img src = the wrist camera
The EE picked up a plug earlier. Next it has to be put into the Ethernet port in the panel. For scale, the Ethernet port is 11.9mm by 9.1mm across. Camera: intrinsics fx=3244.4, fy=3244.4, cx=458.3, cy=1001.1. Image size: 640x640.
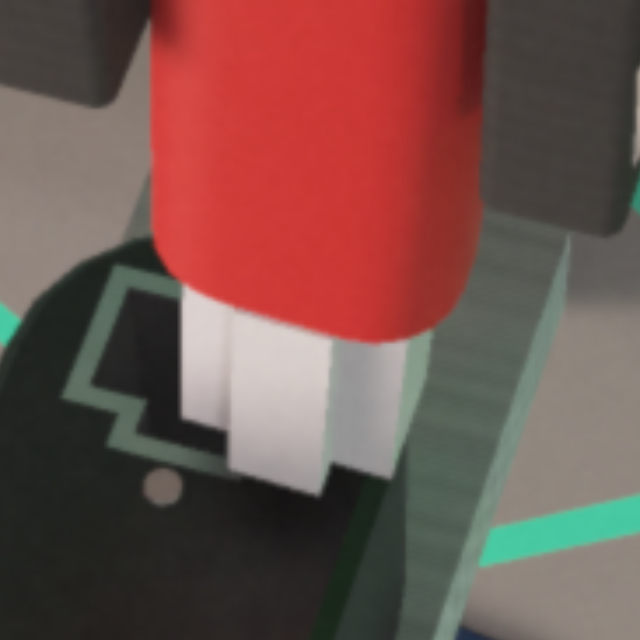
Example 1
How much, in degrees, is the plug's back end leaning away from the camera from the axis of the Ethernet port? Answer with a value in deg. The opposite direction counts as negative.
-1.1

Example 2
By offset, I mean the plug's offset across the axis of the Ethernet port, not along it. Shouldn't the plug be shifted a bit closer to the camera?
No

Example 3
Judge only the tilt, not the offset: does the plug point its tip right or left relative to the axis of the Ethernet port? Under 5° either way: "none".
none

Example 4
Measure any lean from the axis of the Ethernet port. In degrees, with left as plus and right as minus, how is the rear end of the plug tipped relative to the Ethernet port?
-3.3°

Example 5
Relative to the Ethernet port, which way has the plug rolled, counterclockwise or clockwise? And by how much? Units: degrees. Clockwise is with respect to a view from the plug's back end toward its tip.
0.0°
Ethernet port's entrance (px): (211, 362)
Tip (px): (304, 400)
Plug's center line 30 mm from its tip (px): (330, 36)
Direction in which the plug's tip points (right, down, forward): [-0.08, 0.37, 0.92]
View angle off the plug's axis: 32.6°
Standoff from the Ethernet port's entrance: 3.3 mm
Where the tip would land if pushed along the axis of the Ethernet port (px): (305, 433)
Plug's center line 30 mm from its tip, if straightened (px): (291, 26)
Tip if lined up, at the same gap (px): (208, 328)
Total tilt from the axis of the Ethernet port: 3.5°
